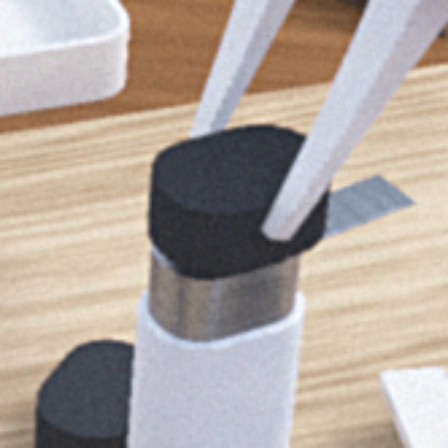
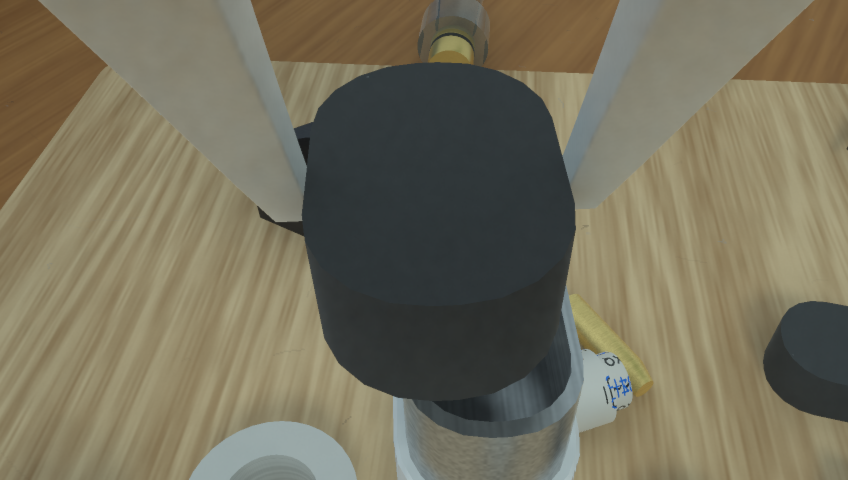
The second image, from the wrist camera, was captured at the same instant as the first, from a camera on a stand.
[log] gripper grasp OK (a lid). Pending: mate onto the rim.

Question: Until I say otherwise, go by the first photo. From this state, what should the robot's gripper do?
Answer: Move the lid 1.8 mm left and 7.1 mm away from the camera. Then guide it straight on.
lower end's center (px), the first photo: [236, 228]
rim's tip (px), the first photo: [227, 241]
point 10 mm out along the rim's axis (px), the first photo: [230, 207]
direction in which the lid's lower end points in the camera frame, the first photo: [-0.01, 0.87, 0.50]
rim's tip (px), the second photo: [486, 318]
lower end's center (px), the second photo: [436, 263]
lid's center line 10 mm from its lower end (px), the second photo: [435, 209]
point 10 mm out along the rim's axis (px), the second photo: [489, 271]
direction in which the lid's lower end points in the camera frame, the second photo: [0.02, 0.69, 0.72]
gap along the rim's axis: 9.4 mm
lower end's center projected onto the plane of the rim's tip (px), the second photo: [437, 306]
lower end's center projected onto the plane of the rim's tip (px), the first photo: [233, 259]
